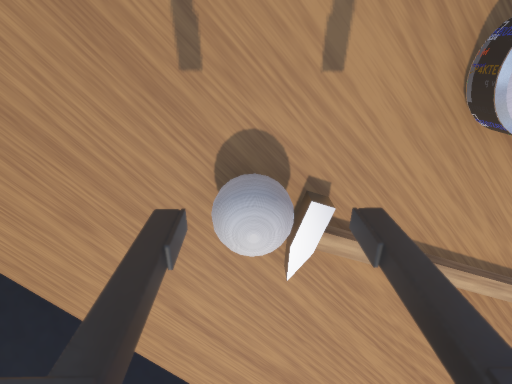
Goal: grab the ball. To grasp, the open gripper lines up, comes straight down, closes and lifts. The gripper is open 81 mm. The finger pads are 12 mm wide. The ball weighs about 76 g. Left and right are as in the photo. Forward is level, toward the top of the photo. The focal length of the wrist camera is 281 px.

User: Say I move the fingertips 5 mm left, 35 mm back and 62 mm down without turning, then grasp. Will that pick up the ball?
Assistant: Yes
